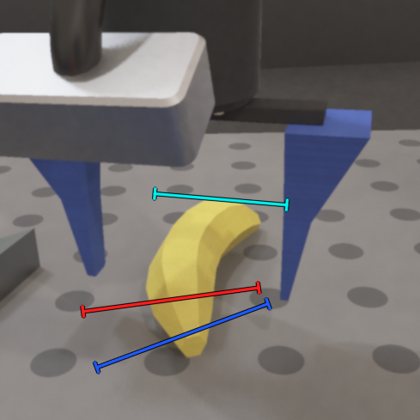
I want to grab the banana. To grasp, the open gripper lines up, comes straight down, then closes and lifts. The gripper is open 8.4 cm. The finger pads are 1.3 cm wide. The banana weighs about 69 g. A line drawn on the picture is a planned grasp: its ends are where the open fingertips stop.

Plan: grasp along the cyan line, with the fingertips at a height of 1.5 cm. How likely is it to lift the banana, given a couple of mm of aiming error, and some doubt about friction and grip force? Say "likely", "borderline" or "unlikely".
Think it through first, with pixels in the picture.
Open fingertips: (154, 193) and (286, 205)
Way in: clear.
Between the pads: nothing. They close 0.3 cm to the side of it.
Answer: unlikely
